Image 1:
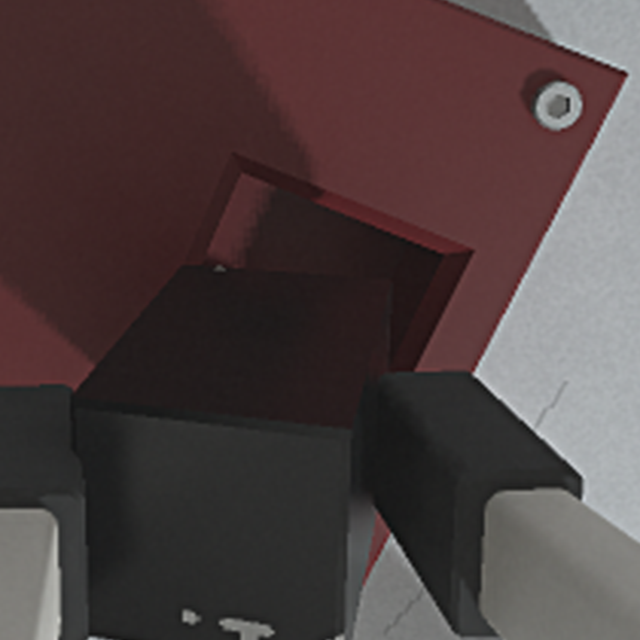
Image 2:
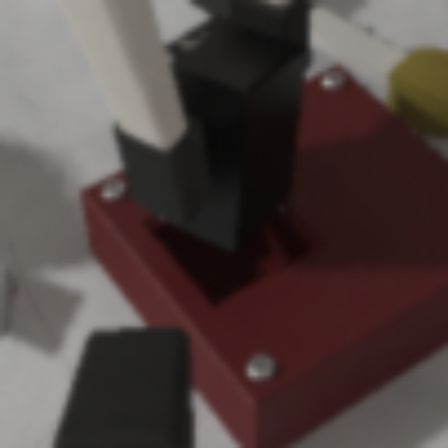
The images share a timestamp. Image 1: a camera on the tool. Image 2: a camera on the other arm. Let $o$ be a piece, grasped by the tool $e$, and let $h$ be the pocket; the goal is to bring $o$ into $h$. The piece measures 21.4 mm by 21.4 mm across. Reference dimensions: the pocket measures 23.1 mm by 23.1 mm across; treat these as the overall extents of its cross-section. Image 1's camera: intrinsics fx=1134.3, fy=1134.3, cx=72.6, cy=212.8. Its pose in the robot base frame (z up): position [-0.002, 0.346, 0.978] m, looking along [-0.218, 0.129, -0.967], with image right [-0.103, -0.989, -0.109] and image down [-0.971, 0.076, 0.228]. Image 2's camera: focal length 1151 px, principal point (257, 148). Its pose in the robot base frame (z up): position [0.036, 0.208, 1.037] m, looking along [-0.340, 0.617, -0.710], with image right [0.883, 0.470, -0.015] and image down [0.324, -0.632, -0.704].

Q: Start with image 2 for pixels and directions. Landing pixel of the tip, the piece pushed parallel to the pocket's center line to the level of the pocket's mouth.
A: (218, 217)

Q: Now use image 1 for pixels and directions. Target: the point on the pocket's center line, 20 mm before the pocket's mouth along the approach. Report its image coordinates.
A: (318, 385)

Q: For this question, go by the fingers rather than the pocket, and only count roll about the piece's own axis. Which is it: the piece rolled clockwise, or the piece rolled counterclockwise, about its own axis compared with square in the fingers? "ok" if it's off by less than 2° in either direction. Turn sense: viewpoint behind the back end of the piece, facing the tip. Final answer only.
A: ok

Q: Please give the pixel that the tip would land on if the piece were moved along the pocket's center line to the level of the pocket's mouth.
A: (281, 357)

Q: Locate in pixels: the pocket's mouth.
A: (300, 315)

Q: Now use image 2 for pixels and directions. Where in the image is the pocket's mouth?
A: (233, 232)

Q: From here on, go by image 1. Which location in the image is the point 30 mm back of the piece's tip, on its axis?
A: (220, 505)

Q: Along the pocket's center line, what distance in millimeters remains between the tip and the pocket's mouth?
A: 3 mm

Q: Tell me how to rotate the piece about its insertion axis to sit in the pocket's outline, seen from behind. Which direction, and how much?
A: Clockwise, 23 degrees

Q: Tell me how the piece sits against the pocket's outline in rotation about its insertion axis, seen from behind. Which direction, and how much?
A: Counterclockwise, 23 degrees

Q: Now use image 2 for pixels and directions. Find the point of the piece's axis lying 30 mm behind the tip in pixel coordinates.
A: (228, 77)

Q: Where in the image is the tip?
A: (218, 207)

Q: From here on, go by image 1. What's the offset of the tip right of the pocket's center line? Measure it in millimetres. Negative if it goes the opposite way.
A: -3

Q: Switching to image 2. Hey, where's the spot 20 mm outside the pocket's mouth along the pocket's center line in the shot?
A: (230, 162)

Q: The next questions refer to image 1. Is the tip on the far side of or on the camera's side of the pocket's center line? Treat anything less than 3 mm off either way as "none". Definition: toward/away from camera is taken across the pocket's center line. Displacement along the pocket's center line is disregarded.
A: far side

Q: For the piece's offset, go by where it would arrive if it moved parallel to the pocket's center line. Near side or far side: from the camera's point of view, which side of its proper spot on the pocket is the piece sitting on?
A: Far side

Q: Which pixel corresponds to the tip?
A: (283, 366)

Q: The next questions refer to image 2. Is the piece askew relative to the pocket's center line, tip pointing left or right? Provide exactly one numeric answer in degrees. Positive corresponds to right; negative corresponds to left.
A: -6
